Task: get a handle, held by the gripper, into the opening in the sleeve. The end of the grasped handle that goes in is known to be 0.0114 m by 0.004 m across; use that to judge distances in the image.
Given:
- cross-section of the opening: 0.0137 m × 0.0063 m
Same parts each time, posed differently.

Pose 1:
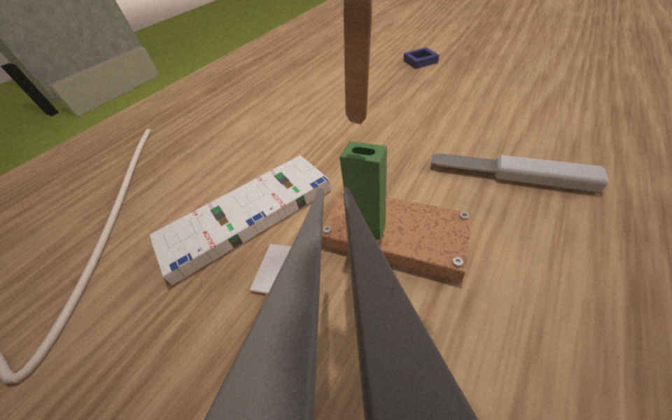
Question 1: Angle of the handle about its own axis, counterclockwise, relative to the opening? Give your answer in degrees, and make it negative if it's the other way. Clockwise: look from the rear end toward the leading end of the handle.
-5
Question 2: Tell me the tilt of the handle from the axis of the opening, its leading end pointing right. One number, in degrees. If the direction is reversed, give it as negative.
-4
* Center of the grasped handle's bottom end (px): [355, 121]
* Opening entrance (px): [363, 151]

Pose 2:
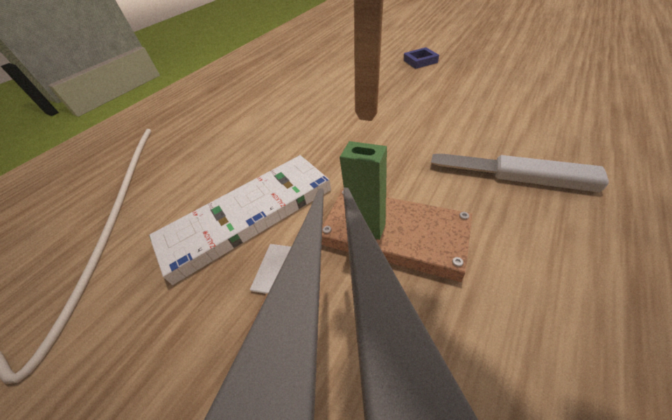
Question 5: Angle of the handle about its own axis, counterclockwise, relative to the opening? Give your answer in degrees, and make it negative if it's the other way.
1
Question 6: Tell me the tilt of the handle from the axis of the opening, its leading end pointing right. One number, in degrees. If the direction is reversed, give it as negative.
-4
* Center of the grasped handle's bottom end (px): [365, 119]
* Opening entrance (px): [363, 151]

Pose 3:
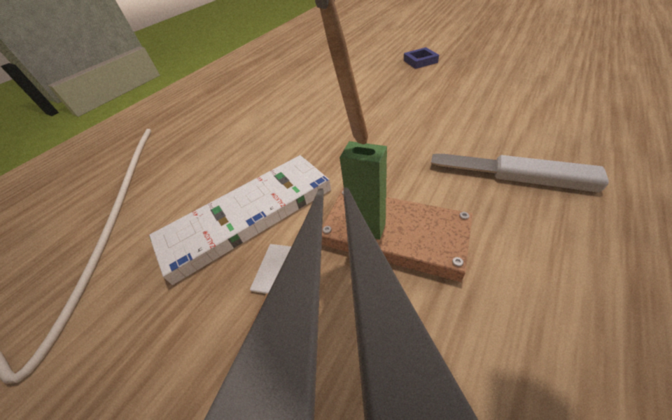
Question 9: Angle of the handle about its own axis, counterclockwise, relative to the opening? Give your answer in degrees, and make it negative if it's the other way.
-32
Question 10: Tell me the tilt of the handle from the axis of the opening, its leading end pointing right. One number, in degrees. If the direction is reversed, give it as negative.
10
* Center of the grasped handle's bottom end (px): [362, 142]
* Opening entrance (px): [363, 151]

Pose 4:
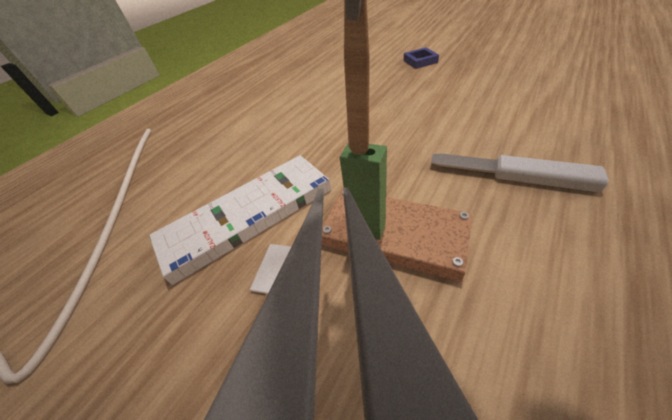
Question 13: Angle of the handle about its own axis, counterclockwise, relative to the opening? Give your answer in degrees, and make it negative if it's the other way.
3
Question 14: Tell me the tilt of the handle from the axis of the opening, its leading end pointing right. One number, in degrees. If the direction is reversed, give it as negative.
-2
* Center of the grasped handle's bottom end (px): [358, 153]
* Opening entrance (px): [363, 151]

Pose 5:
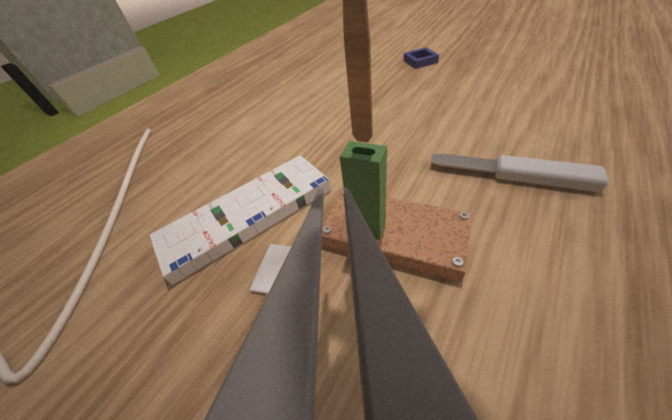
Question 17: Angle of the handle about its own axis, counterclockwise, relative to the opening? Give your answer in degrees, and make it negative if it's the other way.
0
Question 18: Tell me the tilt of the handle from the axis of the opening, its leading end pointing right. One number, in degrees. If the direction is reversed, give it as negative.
0
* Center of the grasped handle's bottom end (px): [362, 140]
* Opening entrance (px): [363, 151]

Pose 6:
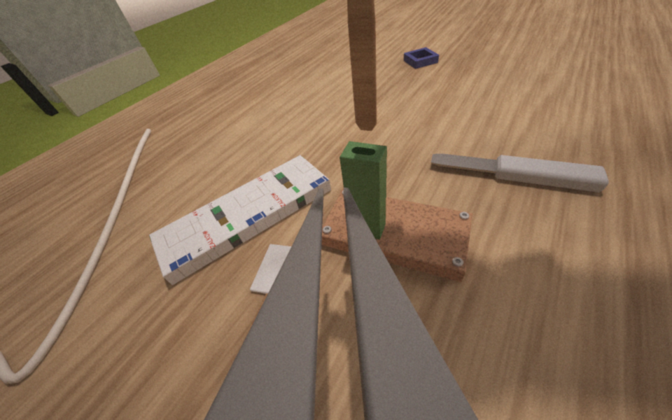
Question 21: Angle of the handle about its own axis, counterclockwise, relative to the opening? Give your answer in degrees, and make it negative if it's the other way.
1
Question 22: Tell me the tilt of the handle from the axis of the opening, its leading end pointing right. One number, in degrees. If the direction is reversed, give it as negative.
0
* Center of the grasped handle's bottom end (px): [366, 129]
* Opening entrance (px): [363, 151]

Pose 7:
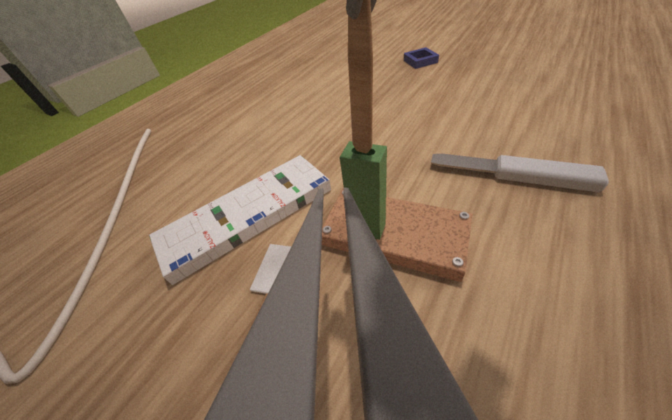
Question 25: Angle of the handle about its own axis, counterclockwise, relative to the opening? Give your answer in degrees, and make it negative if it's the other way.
-7
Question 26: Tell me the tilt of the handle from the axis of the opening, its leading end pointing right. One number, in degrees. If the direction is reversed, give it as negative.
-2
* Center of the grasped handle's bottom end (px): [362, 150]
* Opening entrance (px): [363, 151]

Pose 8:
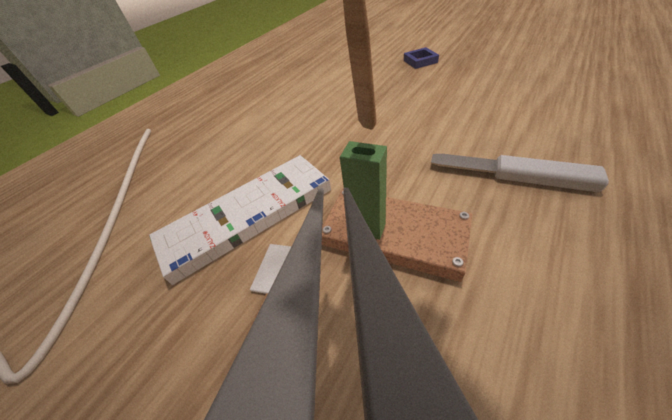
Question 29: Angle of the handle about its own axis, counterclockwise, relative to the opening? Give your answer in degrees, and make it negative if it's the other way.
-18
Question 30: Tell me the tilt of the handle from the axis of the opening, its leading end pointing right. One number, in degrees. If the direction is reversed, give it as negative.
3
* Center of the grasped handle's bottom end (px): [368, 127]
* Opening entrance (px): [363, 151]
